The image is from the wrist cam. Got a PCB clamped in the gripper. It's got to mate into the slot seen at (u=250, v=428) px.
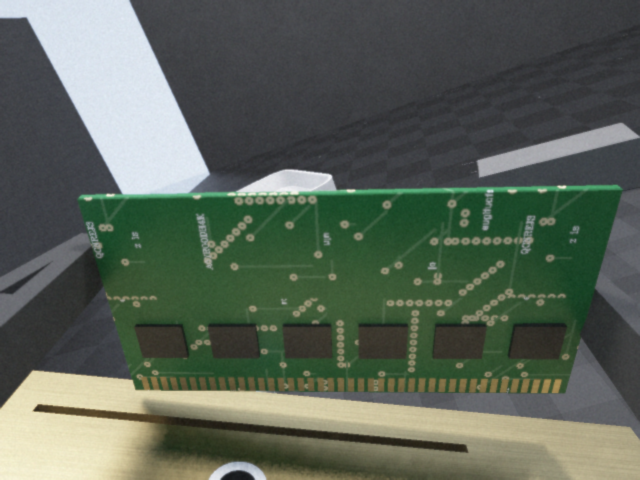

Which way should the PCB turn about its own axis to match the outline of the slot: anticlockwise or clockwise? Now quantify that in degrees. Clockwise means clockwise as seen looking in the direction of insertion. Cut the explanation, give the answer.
0.2° anticlockwise
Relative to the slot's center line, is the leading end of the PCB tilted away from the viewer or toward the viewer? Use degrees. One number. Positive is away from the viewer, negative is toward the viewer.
+5.3
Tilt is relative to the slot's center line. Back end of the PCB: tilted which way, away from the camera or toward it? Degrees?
Toward the camera, 5.3°
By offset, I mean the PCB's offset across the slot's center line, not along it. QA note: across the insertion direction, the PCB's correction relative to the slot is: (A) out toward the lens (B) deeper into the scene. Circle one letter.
A
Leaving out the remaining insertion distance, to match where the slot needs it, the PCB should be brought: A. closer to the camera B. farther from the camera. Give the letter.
A
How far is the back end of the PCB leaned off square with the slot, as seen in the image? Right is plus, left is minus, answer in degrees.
-6.8°
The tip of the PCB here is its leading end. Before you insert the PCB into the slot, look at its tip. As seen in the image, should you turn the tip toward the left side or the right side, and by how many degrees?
The left side, 6.8 degrees
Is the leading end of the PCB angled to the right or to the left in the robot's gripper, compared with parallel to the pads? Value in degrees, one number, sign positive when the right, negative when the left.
+6.7
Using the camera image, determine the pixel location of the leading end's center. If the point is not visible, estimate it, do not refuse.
x=344, y=389
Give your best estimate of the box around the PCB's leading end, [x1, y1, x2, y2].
[145, 385, 554, 394]
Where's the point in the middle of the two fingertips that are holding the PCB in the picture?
x=341, y=279
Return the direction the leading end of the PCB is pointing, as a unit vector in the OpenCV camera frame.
[0.04, 0.88, 0.47]
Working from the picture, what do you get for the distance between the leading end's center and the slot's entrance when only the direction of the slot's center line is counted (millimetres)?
7.5
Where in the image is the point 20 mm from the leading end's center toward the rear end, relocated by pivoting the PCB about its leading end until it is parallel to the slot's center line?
x=355, y=305
